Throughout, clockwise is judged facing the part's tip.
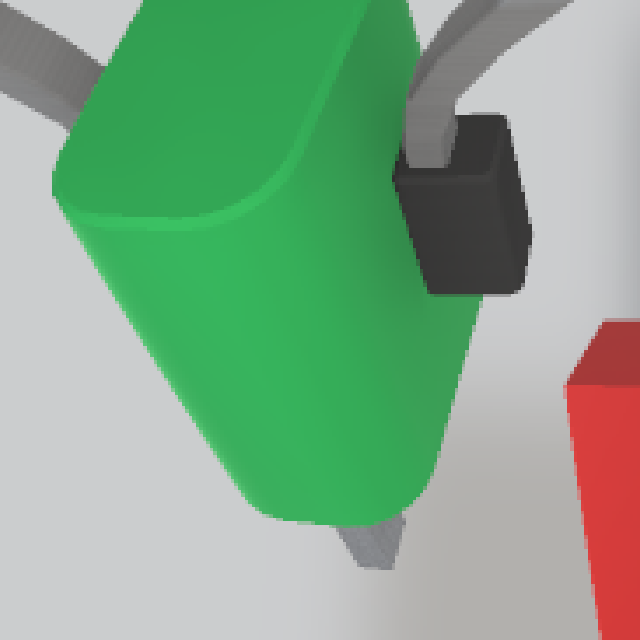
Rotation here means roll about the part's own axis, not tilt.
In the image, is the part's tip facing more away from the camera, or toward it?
Away
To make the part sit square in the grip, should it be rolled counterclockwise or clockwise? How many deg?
Clockwise, 6 degrees
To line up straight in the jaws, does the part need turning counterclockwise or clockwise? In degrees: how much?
Clockwise, 6 degrees
